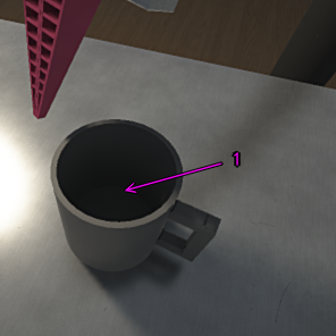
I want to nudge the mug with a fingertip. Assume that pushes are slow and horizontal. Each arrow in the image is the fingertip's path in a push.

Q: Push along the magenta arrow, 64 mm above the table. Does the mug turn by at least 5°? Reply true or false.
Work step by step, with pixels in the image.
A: The push goes from (221, 163) to (126, 190).
In the image, it goes mostly left.
The center of mass is at (120, 208). Projected to the push's height, it's at (122, 187).
The push's line passes through the center of mass.
Pushing left, through the center of mass, slides it with almost no turn.
Answer: false
